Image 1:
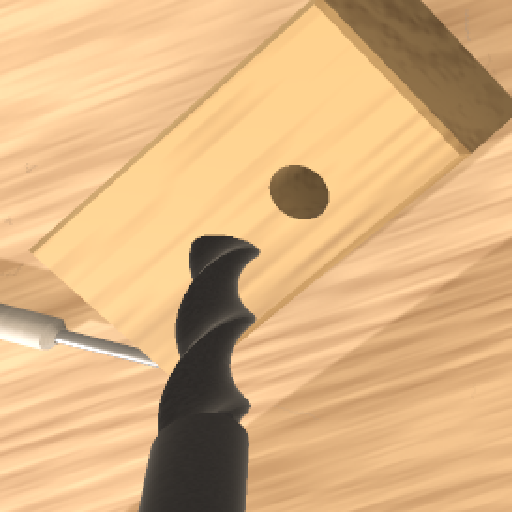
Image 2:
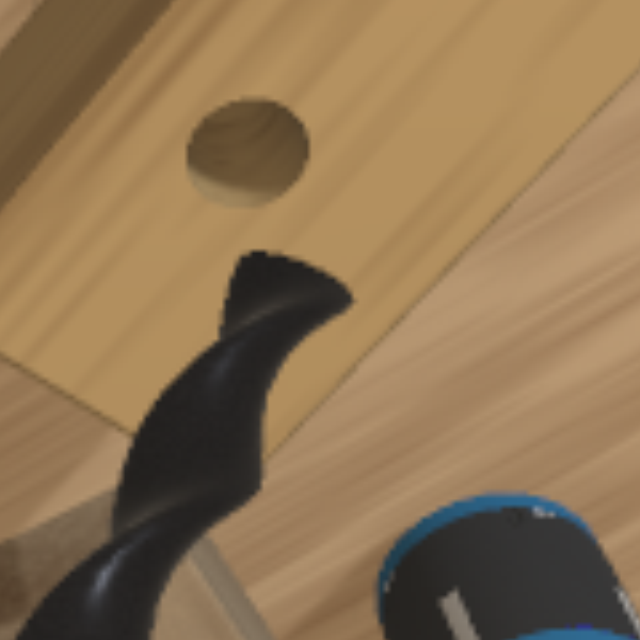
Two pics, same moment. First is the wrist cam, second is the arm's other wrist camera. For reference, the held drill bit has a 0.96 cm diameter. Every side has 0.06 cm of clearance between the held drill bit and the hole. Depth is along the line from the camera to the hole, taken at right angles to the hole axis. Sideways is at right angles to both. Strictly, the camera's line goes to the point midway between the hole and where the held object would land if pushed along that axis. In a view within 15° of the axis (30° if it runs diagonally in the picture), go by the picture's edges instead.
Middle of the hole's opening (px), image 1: (299,192)
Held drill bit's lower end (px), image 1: (226,248)
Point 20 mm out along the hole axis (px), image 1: (233,238)
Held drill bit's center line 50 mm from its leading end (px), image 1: (205,409)
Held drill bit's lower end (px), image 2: (295,281)
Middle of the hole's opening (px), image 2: (247,154)
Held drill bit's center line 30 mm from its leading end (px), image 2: (167,516)
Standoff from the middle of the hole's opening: 23 mm
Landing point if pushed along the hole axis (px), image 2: (240,151)
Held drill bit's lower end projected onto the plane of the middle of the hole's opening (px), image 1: (302,194)
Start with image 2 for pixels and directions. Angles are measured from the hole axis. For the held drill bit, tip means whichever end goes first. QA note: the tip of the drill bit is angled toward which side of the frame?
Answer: Right
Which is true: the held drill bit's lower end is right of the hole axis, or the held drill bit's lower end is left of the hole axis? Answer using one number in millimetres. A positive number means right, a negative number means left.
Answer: 0
